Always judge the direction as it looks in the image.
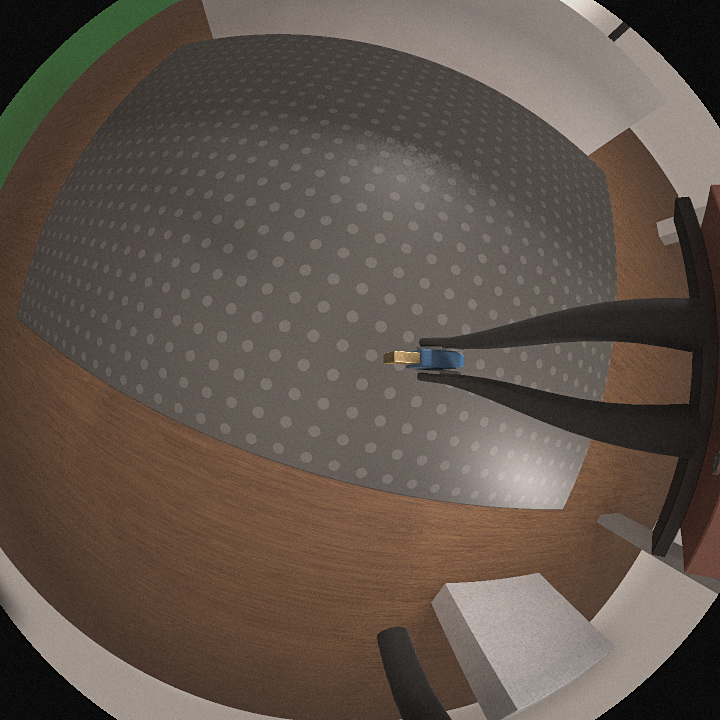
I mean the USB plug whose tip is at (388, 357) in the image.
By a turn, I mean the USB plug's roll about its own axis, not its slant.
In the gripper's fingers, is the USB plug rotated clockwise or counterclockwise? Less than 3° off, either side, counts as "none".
counterclockwise
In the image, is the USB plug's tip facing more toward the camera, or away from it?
toward
